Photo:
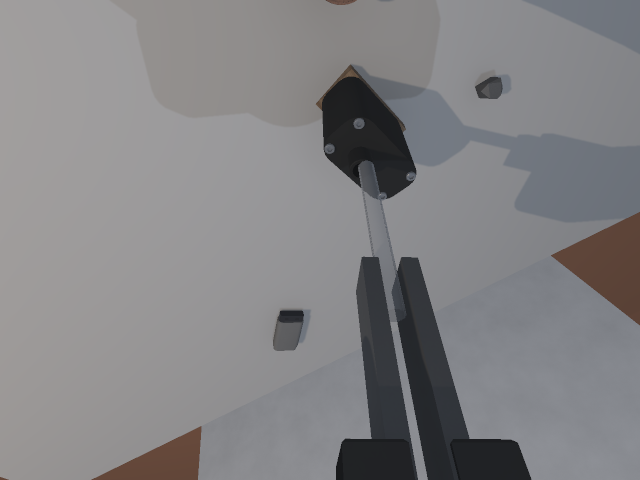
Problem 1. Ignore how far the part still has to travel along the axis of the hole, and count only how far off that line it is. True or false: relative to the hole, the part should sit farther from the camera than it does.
True

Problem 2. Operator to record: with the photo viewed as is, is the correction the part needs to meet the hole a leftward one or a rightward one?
Leftward
